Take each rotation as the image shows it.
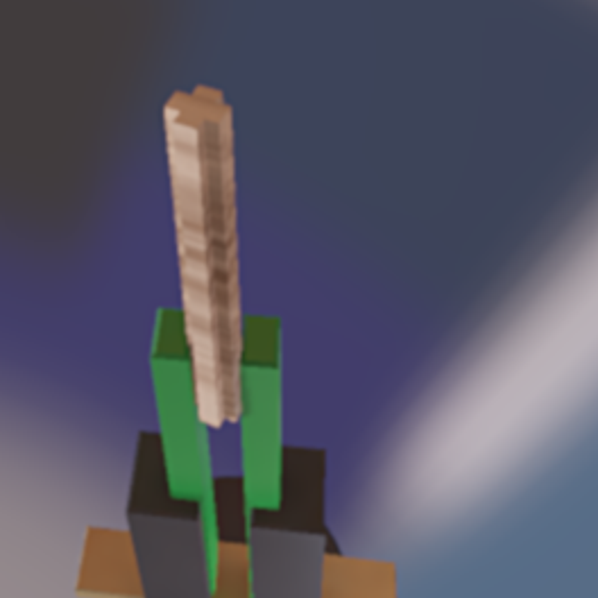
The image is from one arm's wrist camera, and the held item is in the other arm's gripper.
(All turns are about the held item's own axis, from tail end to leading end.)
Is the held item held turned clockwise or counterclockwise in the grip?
Clockwise
